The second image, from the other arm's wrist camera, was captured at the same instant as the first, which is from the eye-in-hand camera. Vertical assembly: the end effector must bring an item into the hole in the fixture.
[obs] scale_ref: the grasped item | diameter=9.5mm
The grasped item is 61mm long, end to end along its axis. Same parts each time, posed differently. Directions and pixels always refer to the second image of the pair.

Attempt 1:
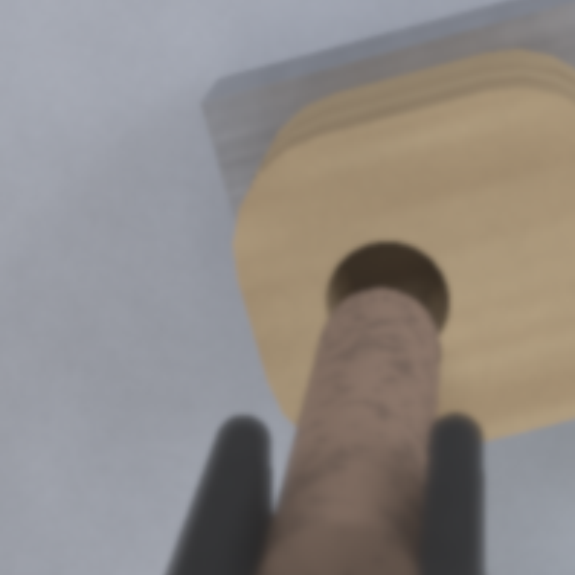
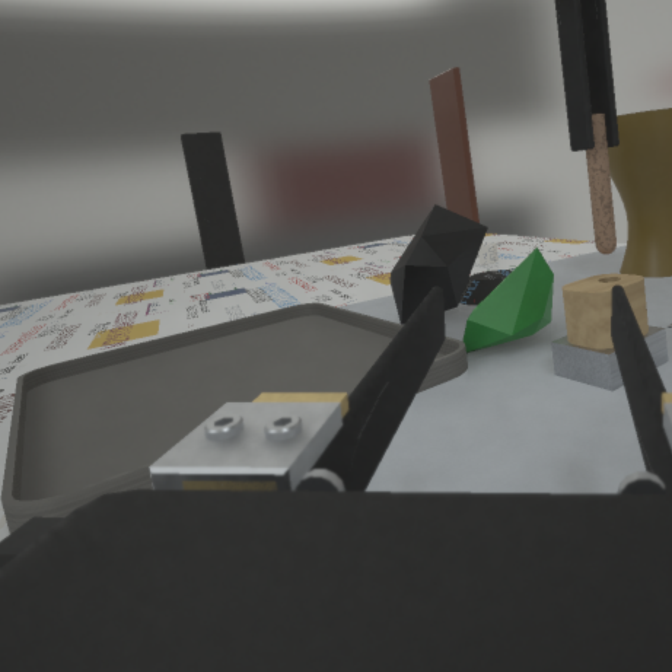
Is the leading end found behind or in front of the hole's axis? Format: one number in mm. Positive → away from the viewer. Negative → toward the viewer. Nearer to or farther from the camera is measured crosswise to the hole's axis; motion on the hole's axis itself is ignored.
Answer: 0
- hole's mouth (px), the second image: (609, 279)

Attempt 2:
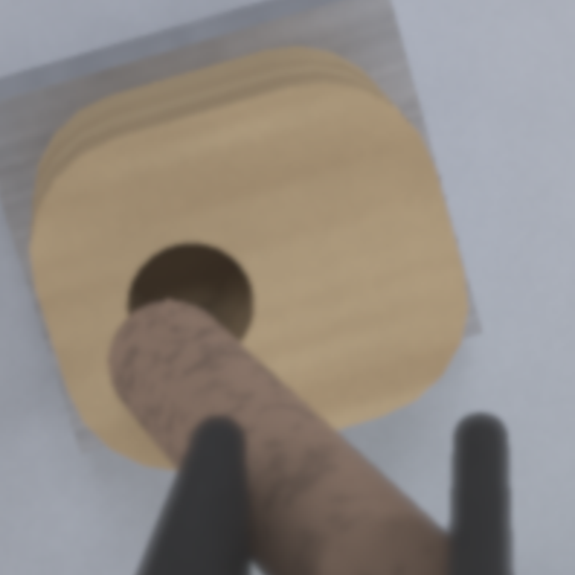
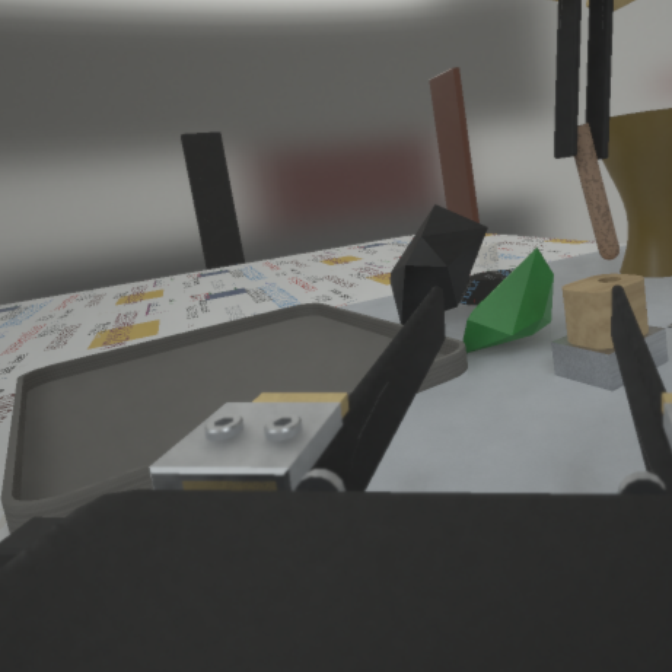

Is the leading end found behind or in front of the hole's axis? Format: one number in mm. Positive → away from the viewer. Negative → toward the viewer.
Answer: 3
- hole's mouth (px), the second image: (609, 279)
